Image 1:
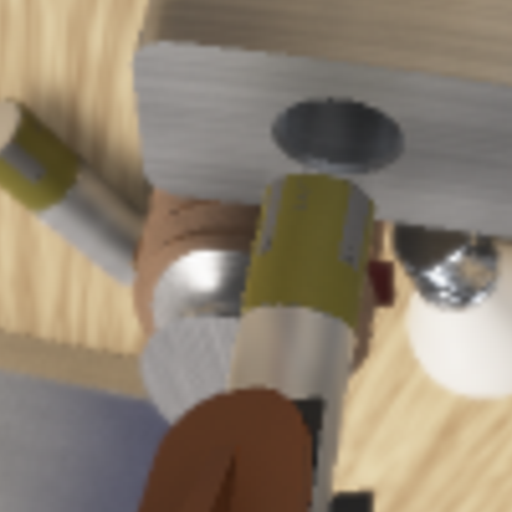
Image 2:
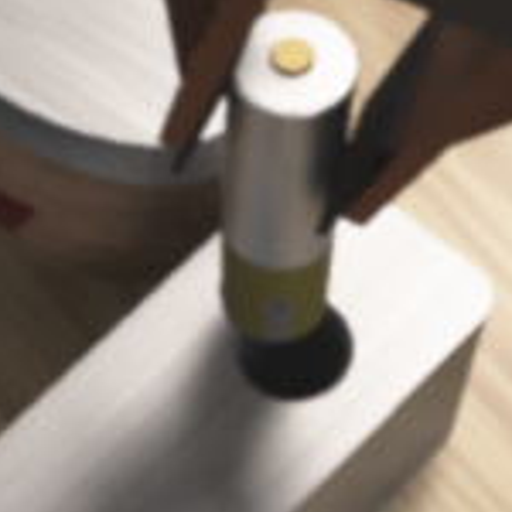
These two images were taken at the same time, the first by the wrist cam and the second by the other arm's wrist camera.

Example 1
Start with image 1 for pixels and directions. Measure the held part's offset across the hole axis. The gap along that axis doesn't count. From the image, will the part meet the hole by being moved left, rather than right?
No
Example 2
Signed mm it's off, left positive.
1.0 mm
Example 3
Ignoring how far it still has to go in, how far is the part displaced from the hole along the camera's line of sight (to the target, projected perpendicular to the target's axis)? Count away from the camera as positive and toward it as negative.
+4.8 mm
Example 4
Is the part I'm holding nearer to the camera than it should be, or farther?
It's farther than it should be.
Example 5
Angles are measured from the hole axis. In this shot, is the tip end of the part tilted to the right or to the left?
It's tilted to the right.
